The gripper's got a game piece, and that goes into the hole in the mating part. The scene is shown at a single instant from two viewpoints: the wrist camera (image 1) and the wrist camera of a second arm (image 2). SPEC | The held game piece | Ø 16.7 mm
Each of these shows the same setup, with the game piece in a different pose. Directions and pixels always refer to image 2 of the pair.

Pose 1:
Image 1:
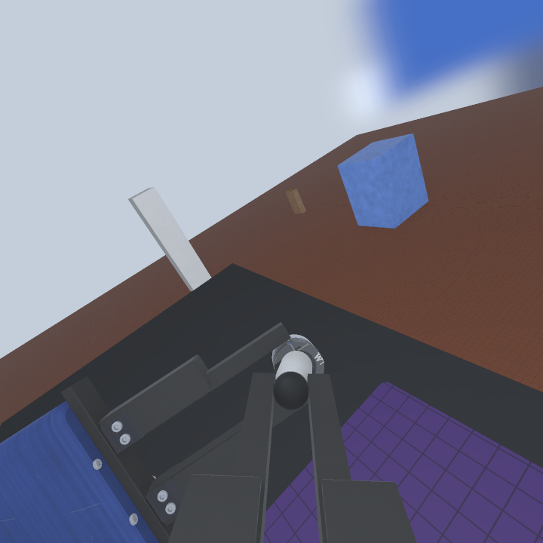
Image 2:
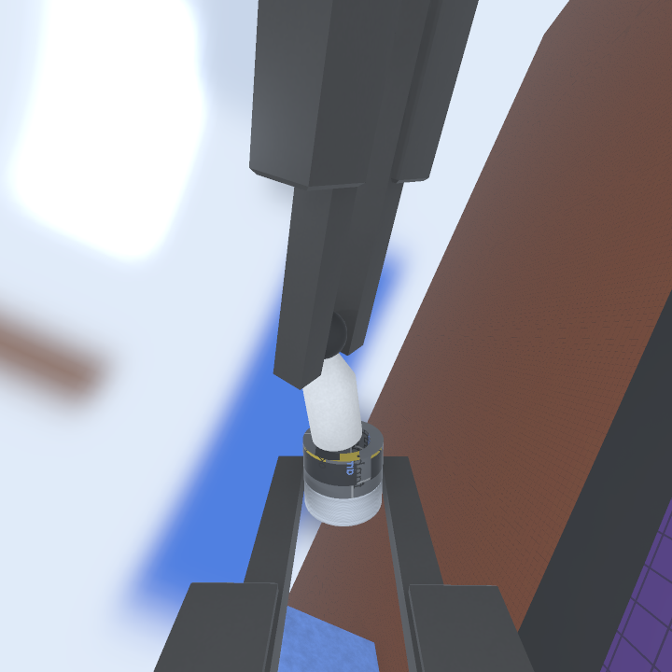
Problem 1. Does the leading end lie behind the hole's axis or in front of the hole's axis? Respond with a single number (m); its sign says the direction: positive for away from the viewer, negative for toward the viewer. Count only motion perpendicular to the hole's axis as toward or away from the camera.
-0.001

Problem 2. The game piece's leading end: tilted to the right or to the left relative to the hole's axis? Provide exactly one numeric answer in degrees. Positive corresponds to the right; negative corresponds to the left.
7

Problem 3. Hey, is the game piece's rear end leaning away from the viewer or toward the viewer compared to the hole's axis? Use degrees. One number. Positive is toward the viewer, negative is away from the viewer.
9

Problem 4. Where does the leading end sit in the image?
x=337, y=434

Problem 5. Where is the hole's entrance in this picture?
x=343, y=437

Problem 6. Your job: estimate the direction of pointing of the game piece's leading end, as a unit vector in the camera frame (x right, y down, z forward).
[0.12, 0.90, 0.42]

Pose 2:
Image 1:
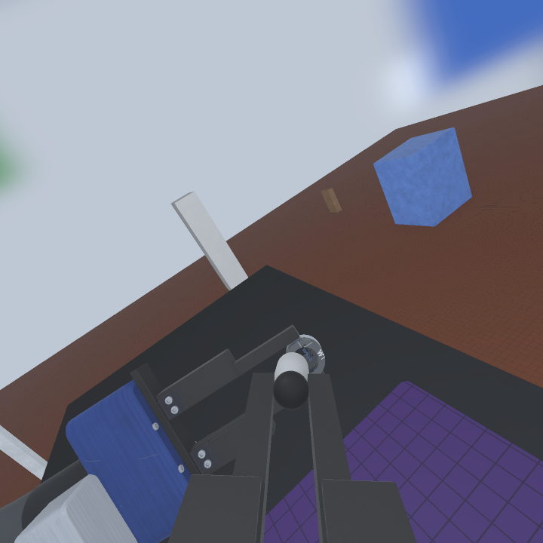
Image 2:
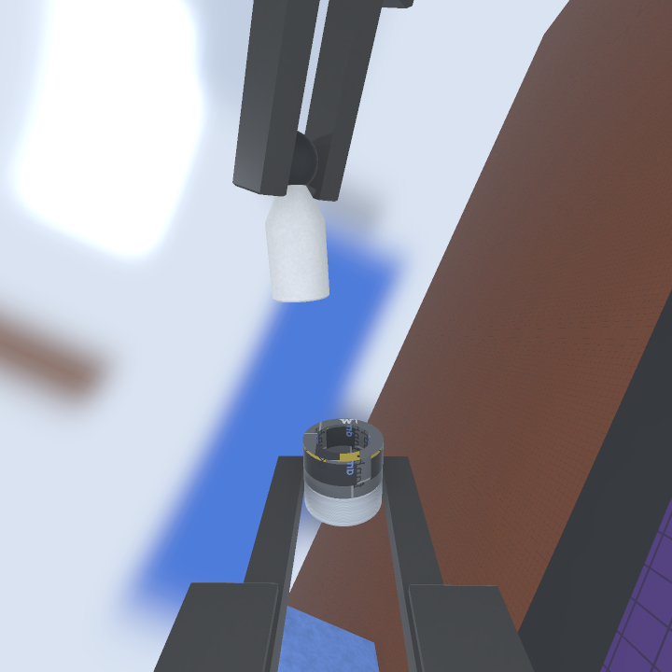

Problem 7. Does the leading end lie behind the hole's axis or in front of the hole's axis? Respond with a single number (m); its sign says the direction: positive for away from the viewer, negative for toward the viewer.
-0.002

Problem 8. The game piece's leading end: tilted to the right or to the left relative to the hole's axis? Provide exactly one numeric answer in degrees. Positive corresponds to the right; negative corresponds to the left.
3

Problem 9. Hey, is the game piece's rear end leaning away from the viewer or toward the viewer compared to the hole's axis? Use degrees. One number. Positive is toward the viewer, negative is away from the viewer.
-1

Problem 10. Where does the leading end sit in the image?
x=301, y=297

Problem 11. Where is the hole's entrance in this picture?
x=343, y=437

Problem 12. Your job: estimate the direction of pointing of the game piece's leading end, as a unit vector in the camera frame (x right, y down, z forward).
[0.06, 0.96, 0.26]

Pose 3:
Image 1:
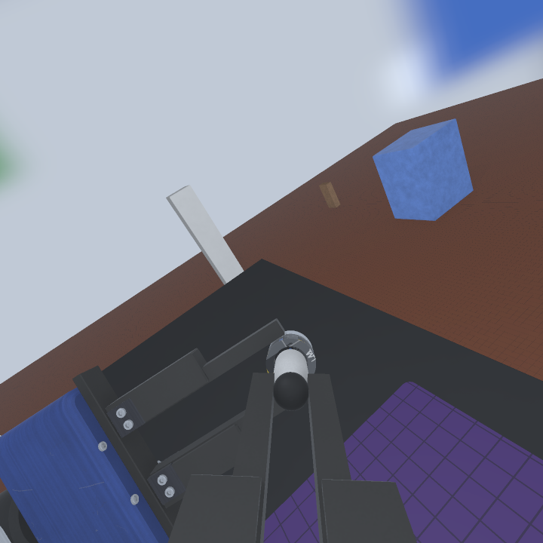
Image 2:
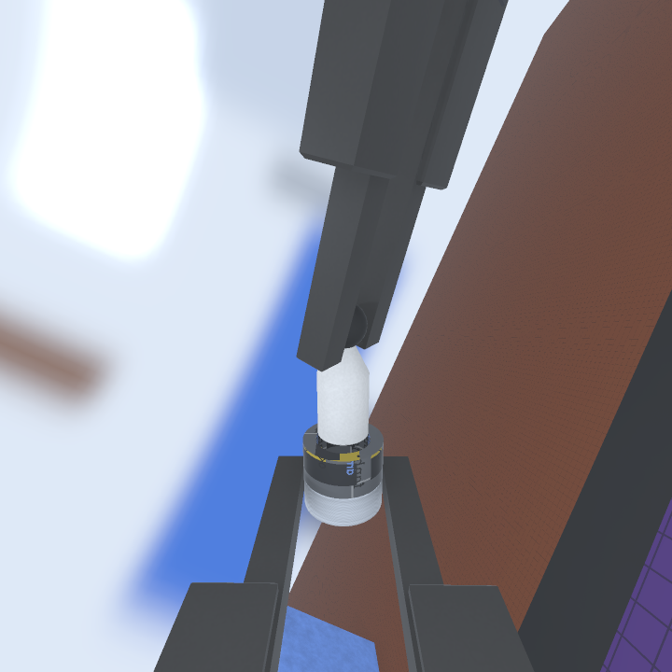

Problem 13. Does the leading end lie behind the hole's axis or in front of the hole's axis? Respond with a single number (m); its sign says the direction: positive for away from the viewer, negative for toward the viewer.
0.000

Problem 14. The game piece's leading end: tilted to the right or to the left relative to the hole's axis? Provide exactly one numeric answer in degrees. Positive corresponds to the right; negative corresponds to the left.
0

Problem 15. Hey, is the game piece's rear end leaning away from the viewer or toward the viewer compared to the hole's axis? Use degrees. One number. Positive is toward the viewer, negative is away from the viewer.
0

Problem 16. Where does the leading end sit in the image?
x=343, y=432

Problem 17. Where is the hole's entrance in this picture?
x=343, y=437

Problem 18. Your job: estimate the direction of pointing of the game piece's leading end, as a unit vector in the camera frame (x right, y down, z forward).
[0.01, 0.96, 0.27]

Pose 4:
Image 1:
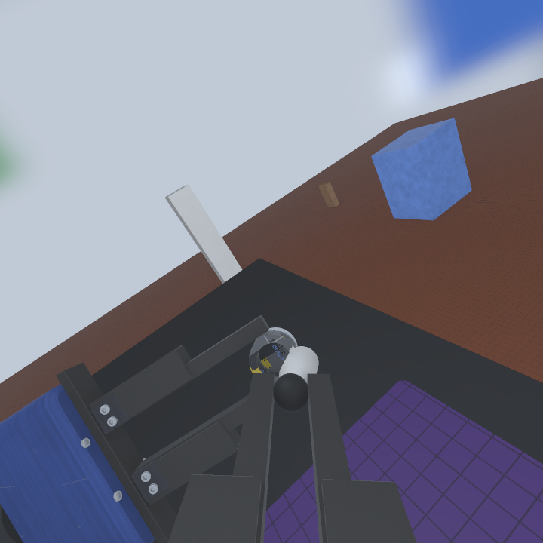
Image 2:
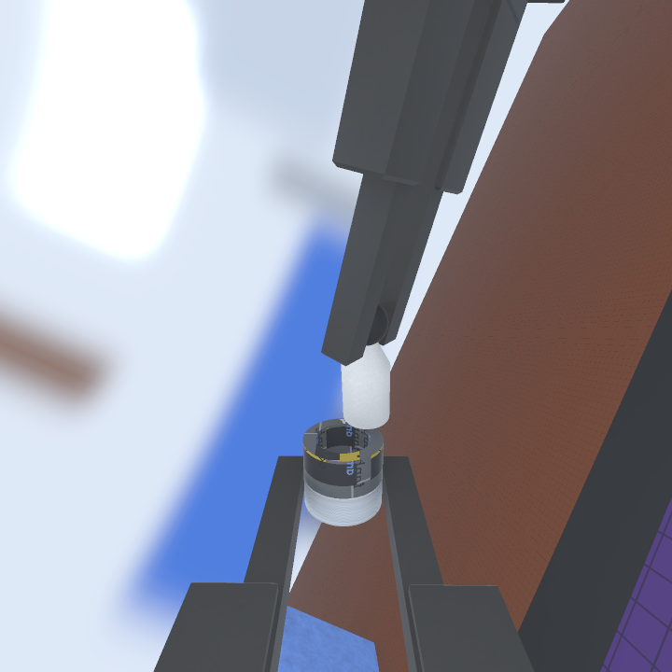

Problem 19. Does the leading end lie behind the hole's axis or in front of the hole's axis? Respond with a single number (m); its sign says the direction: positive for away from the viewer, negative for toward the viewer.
0.013

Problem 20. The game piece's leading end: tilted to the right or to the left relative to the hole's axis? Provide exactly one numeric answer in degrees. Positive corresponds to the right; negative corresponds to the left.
2

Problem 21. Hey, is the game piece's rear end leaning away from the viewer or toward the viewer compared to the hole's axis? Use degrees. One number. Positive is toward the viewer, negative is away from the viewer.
10

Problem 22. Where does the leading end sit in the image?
x=366, y=415

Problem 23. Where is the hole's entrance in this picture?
x=343, y=437

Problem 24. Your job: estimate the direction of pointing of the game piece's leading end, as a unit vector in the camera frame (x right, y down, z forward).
[0.05, 0.90, 0.44]

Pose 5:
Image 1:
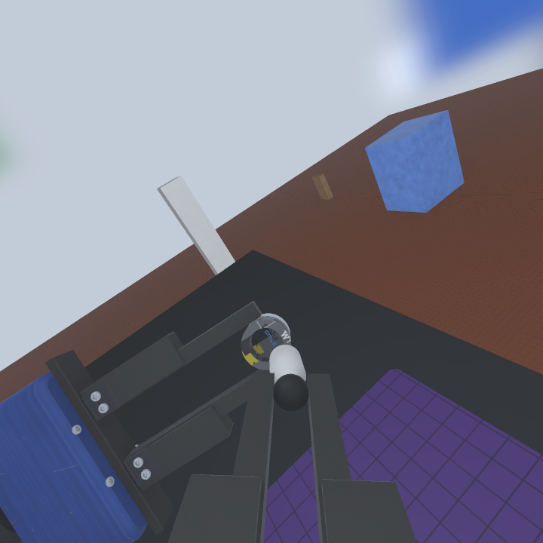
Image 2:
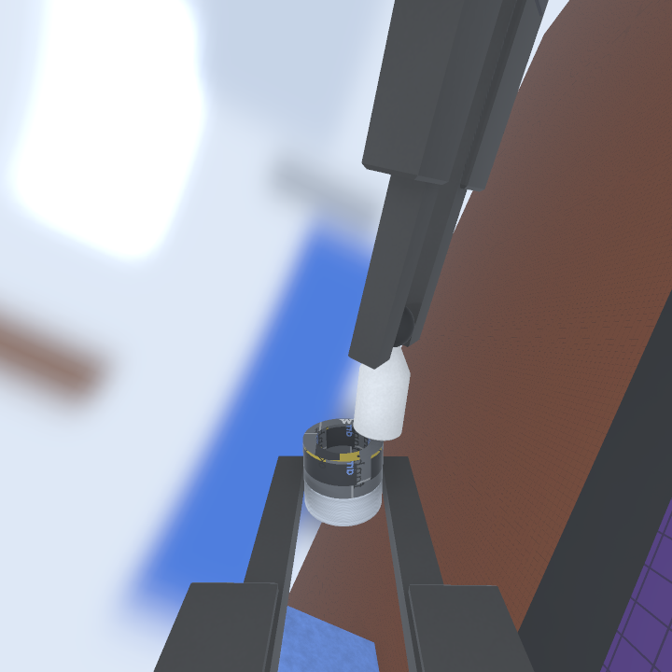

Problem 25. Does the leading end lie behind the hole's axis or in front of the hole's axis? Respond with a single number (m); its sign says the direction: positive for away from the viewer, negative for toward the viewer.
0.005

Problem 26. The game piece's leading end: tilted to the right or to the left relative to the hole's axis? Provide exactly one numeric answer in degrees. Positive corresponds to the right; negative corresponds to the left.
-5

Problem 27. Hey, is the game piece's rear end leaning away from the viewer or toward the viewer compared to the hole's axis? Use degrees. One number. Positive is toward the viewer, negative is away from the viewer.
-1

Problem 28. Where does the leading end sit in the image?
x=377, y=428

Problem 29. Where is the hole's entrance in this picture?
x=343, y=437

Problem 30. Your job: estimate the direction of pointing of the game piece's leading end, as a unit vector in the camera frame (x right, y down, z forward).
[-0.09, 0.96, 0.26]
